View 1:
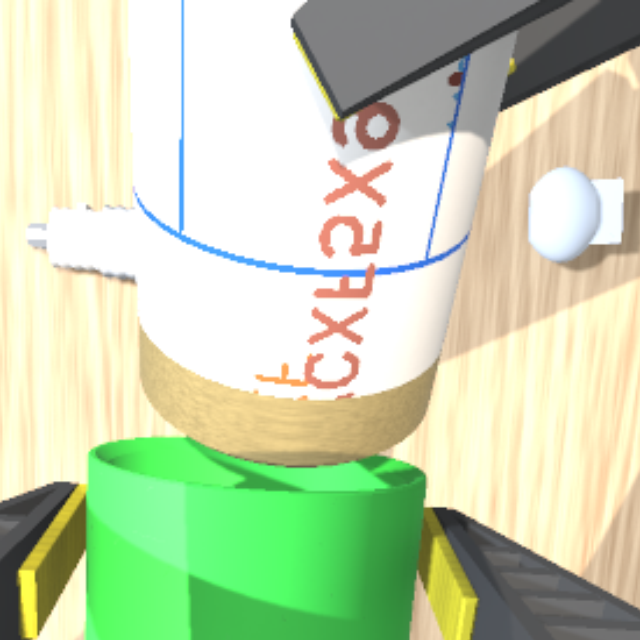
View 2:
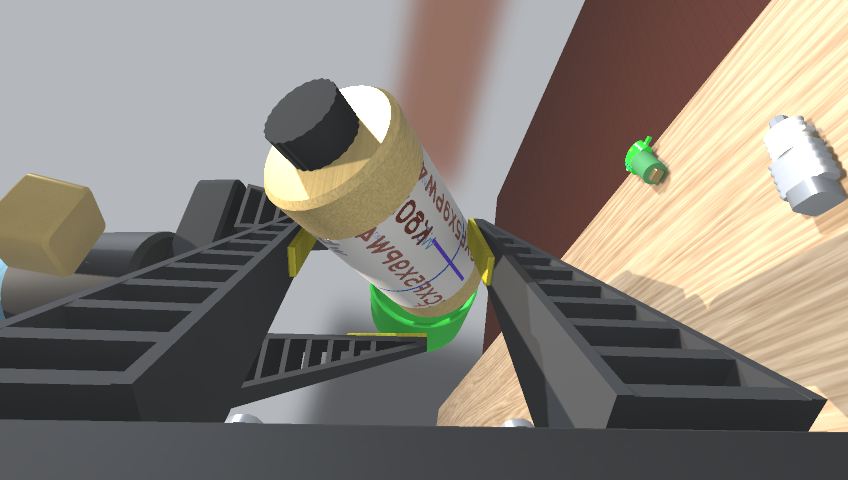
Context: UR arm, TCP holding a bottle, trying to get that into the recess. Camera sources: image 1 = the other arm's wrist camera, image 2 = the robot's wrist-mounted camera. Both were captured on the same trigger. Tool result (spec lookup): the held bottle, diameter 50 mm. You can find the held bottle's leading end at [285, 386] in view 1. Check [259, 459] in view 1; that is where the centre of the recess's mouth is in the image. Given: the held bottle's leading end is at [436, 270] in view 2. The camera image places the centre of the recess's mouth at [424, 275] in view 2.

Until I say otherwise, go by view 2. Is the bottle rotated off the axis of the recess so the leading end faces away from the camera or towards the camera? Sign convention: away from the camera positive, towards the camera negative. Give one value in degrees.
+7

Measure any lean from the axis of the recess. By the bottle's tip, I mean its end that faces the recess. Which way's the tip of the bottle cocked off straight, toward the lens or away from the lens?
Away

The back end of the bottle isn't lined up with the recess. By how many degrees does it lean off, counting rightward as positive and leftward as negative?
-28°

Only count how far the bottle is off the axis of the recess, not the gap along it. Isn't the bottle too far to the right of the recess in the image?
Yes

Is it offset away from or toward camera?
Toward

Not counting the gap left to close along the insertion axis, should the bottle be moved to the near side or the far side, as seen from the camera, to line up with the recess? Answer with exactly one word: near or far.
far
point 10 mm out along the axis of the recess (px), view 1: [263, 401]
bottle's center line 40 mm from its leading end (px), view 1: [310, 147]
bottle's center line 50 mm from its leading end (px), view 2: [390, 216]
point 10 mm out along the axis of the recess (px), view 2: [426, 266]
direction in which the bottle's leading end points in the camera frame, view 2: [0.40, 0.48, 0.78]
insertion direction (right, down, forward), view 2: [-0.09, 0.54, 0.84]
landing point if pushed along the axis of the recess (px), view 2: [433, 282]
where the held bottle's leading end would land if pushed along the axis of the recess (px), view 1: [280, 457]

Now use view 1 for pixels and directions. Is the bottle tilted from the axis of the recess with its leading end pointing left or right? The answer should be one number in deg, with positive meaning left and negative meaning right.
+1

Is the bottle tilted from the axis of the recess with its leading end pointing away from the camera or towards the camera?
away

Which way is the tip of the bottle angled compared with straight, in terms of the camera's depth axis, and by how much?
Away from the camera, 29°
